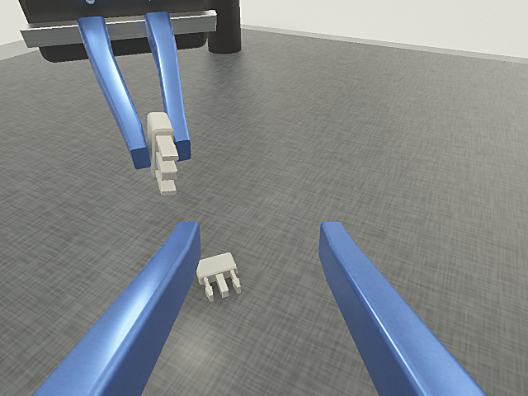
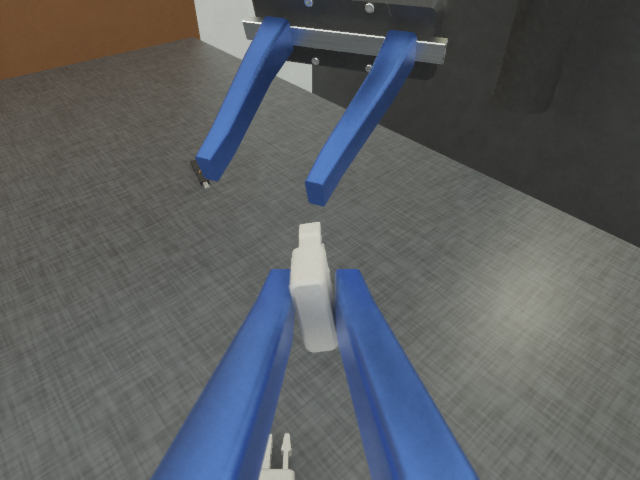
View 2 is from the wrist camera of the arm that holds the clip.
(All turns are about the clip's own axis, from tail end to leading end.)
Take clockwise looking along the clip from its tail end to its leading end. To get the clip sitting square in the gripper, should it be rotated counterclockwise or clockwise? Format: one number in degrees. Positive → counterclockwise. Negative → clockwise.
-10

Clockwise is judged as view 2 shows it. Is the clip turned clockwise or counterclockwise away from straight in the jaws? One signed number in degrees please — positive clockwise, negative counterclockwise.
-10

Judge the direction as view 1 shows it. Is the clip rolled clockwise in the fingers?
Yes

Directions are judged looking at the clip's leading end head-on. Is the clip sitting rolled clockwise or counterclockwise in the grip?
Clockwise

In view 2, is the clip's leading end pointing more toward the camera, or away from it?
Away
